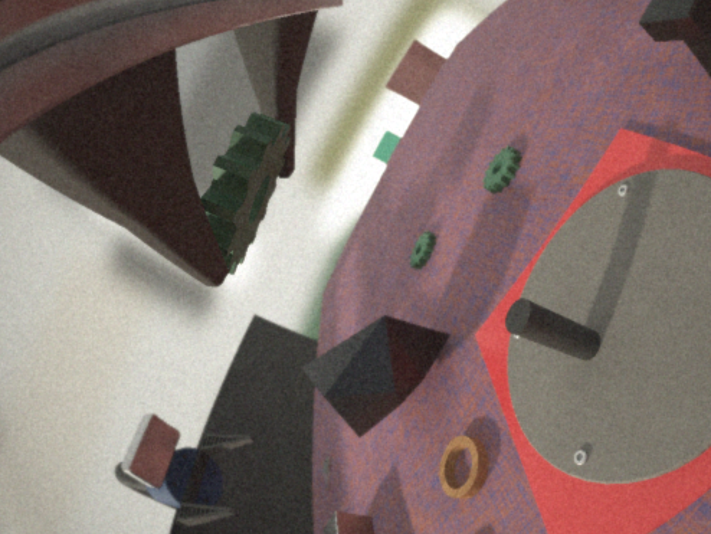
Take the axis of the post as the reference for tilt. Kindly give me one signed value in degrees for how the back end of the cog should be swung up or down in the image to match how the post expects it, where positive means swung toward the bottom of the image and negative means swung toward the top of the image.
-4.2°
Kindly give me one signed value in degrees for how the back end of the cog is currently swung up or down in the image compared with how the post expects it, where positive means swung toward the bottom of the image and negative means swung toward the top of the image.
+4.2°
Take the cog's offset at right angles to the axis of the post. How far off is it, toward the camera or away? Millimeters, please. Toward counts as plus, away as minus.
+2.1 mm
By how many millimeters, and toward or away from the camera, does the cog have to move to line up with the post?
2.1 mm away from the camera.
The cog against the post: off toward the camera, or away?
toward the camera
